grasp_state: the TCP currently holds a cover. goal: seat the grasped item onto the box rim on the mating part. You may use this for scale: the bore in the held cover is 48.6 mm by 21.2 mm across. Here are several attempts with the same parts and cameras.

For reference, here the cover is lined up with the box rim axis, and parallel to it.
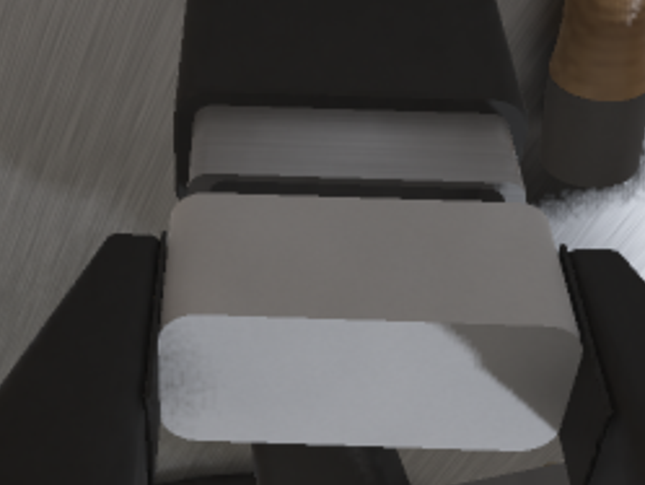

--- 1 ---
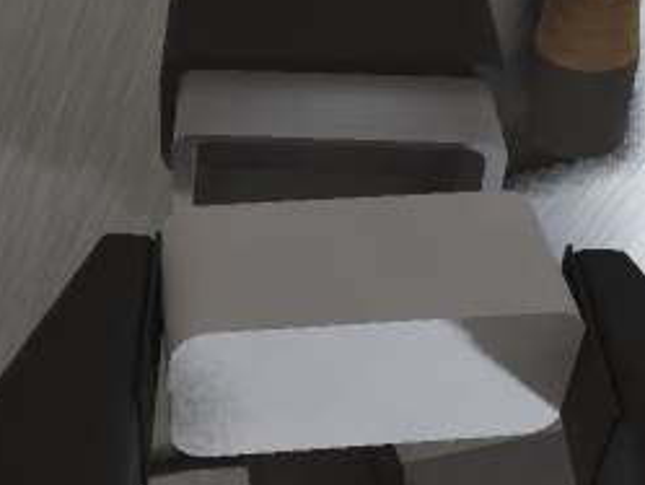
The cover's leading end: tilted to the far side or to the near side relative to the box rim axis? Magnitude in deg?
near side, 2°
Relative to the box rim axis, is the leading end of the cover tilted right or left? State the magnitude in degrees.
left, 7°
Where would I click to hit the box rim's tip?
(335,192)
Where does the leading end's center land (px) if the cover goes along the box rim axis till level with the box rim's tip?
(340,208)
